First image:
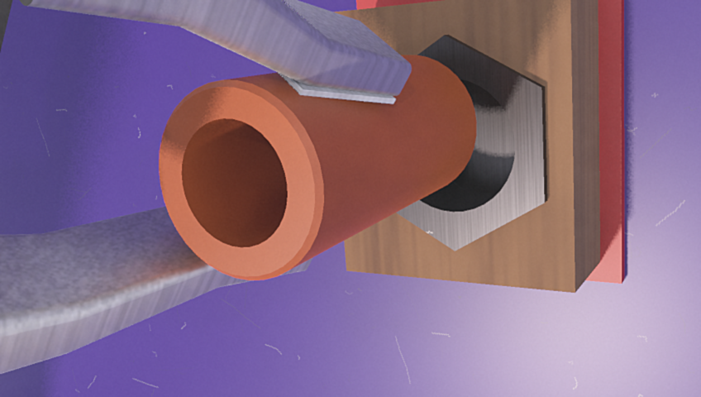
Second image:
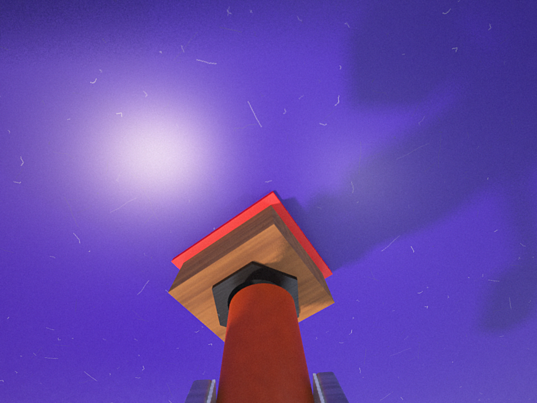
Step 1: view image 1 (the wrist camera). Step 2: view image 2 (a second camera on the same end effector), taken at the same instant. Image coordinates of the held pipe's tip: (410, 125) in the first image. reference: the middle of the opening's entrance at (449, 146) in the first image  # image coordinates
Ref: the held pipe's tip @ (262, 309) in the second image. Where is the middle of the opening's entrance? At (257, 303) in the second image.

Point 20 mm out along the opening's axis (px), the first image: (417, 158)
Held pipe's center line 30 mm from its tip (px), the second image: (264, 370)
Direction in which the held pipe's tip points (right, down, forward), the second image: [-0.05, -0.37, 0.93]
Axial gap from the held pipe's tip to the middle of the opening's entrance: 12 mm
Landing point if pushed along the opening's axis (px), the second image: (261, 292)
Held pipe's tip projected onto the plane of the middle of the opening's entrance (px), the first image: (430, 119)

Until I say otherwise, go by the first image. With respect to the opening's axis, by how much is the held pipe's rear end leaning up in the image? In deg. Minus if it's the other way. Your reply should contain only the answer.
-1

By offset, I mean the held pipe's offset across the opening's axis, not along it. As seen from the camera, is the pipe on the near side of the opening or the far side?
far

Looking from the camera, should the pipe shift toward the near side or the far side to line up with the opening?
Near side

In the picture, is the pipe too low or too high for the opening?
It's too high in the picture.

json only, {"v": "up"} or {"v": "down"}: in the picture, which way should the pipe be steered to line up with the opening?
{"v": "down"}

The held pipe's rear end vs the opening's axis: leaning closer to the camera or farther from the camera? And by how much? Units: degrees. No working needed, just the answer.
Closer, 1°
